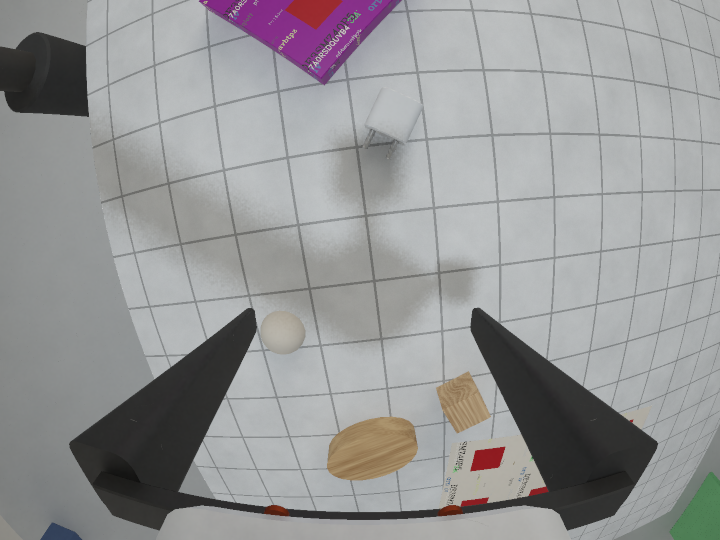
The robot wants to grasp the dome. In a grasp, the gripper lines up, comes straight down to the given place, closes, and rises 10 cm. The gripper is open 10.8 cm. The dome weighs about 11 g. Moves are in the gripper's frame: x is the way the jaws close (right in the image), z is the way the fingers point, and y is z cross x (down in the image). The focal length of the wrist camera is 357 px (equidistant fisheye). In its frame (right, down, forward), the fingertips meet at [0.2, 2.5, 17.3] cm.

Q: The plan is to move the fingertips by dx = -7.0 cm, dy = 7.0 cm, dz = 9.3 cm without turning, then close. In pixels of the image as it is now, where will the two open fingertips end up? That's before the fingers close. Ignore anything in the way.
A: [217, 345] and [343, 349]

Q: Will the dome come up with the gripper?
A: No

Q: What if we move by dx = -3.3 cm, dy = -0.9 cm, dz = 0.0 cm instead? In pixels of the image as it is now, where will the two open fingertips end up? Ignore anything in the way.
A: [194, 300] and [407, 302]

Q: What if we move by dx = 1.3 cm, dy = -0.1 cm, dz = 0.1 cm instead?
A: [280, 318] and [494, 316]
